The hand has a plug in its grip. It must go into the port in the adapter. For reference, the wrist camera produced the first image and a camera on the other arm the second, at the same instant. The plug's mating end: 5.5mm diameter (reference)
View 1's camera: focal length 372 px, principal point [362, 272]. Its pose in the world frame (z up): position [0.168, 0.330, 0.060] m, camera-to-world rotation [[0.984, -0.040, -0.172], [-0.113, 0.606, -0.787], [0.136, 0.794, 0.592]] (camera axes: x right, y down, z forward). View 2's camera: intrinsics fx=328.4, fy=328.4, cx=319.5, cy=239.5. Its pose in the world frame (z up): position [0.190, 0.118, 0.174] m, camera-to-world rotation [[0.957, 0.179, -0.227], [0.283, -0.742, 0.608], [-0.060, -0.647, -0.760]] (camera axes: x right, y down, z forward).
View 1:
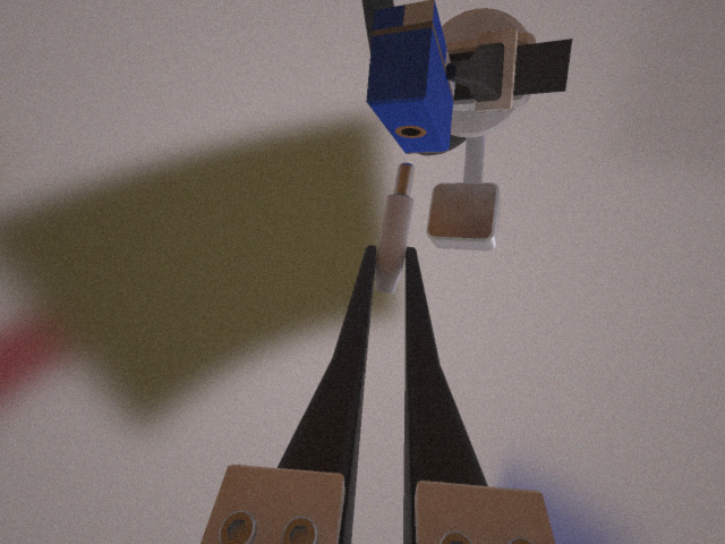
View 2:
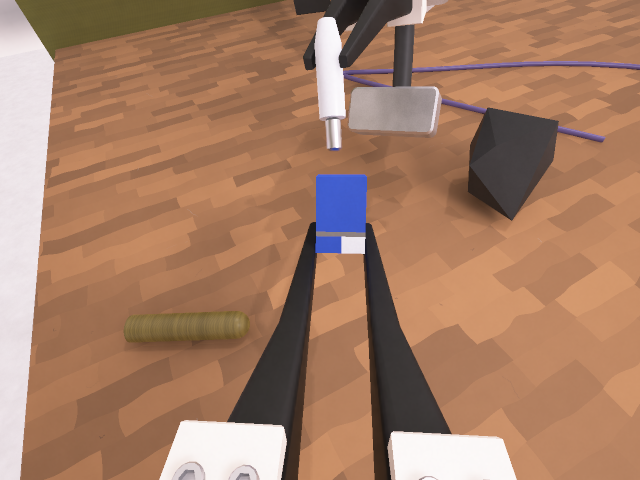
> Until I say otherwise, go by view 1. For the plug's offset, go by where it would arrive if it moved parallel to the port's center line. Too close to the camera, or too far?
Too far.
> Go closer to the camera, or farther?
Closer.
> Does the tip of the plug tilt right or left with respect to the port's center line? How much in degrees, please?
4.8° right
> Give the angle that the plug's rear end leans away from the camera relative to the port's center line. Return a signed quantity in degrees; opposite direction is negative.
0.0
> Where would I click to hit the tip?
[406, 164]
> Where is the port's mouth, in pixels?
[410, 131]
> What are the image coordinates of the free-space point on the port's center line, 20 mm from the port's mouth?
[404, 196]
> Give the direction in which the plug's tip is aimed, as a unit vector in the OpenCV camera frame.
[0.17, -0.98, 0.00]
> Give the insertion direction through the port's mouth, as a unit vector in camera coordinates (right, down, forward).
[0.09, -1.00, 0.01]
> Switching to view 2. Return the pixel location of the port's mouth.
[339, 175]
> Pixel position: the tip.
[334, 151]
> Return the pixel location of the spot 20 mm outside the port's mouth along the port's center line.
[340, 118]
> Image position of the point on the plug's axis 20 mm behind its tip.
[330, 90]
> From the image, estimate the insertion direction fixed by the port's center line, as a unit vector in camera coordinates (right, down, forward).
[-0.01, 0.98, 0.18]
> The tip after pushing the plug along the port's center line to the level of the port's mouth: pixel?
[334, 174]
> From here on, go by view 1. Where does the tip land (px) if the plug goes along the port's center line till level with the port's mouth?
[409, 139]
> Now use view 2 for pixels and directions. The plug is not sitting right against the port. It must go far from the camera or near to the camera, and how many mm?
Far from the camera, by 5.8 mm.
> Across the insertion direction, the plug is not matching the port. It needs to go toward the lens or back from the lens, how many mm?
Back from the lens, 5.8 mm.
